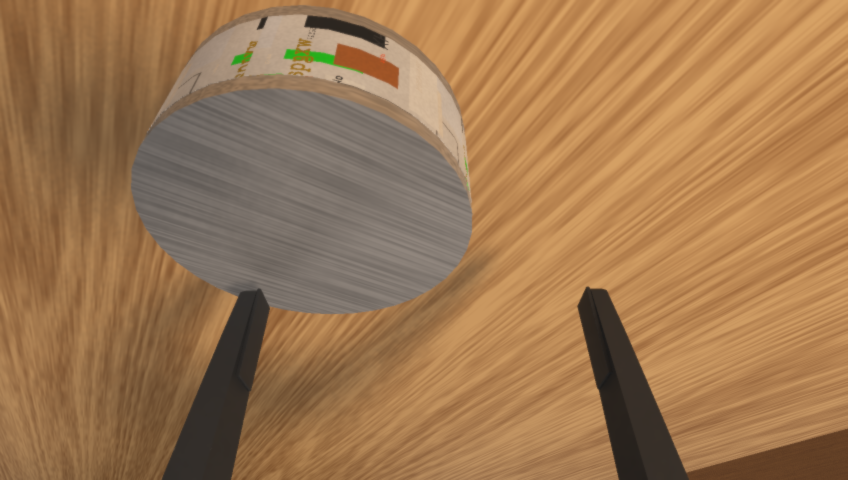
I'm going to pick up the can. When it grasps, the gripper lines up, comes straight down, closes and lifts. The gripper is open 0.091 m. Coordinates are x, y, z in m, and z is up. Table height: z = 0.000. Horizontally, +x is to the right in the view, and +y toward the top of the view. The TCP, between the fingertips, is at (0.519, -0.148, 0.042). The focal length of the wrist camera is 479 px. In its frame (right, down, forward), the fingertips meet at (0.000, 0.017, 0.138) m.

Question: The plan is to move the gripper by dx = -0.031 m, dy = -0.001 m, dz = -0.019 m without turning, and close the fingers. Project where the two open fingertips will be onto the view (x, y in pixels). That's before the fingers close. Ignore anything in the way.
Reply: (179, 249) and (469, 247)

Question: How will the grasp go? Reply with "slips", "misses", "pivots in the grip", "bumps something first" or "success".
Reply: success
